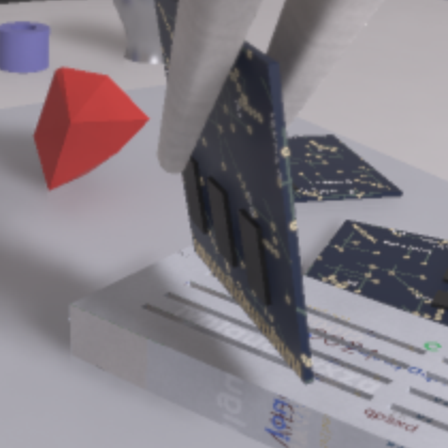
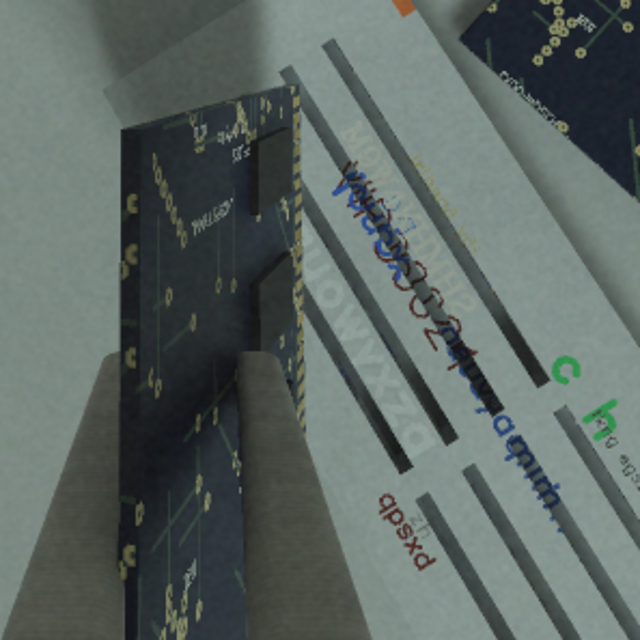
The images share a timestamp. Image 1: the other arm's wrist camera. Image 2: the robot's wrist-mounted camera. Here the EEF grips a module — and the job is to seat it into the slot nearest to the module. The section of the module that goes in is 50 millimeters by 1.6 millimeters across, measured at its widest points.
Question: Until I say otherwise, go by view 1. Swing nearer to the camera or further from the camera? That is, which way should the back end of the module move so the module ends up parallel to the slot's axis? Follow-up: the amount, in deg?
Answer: further, 7°
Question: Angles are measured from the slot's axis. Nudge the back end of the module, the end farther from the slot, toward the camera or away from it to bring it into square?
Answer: Away from it
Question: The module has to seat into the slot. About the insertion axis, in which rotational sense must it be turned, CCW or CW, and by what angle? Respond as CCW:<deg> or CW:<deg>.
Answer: CCW:32
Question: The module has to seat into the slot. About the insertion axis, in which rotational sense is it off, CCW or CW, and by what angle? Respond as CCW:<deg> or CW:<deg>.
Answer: CW:32
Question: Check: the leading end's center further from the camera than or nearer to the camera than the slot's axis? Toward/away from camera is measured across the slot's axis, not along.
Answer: further
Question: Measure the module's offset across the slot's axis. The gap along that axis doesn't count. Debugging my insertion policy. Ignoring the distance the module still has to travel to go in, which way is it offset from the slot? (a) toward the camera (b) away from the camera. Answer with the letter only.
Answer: b
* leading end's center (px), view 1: [248, 310]
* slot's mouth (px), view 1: [250, 349]
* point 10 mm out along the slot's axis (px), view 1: [254, 300]
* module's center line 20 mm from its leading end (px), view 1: [234, 213]
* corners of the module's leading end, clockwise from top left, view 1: [195, 253], [202, 250], [312, 381], [304, 384]
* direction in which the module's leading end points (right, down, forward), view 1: [0.09, 0.86, 0.50]
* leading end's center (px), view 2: [297, 288]
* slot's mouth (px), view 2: [299, 289]
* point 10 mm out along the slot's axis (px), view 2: [299, 309]
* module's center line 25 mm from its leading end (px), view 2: [242, 353]
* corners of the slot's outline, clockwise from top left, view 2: [194, 126], [206, 118], [413, 465], [399, 474]
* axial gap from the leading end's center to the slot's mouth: 7 mm
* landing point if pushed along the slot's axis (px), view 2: [297, 275]
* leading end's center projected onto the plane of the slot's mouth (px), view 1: [245, 345]
